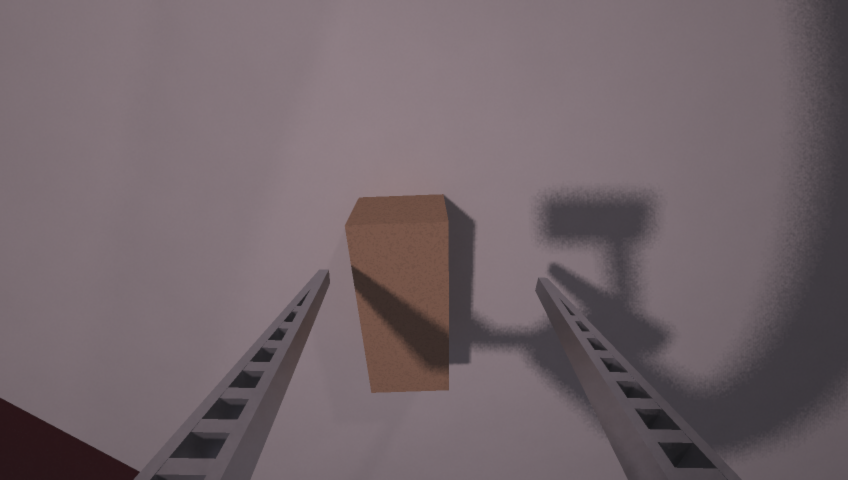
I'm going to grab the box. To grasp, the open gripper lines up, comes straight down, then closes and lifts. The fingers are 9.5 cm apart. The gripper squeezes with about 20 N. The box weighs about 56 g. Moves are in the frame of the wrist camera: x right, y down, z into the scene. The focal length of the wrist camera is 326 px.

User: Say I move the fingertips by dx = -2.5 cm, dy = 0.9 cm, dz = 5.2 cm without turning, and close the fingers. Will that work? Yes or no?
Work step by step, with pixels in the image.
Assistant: Open fingertips: (312, 280) and (466, 286)
Their height above the table: 1.1 cm
Way in: clear.
The fingers overlap it by 2.8 cm from their tips.
Width at the pads: 4.9 cm
Once gripped, the pads press on it about 5° from head-on.
Weight: about 56 g
Center of mass: (405, 297), 0.4 cm horizontally from the middle of where it's gripped
The pads can hold that.
Answer: Yes

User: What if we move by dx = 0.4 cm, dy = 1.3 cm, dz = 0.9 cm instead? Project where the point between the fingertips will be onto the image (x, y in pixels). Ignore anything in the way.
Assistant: (440, 303)

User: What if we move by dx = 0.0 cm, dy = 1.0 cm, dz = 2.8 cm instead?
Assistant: (432, 291)

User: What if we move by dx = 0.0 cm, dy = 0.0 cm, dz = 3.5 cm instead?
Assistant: (431, 272)

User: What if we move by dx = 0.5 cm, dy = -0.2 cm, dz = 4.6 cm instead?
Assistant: (440, 267)

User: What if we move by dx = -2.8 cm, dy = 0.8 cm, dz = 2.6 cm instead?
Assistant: (381, 288)

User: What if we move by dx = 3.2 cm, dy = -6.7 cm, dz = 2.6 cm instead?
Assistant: (491, 149)

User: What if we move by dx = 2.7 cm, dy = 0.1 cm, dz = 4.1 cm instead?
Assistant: (478, 272)

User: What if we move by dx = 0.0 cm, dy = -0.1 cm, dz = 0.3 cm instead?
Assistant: (433, 276)
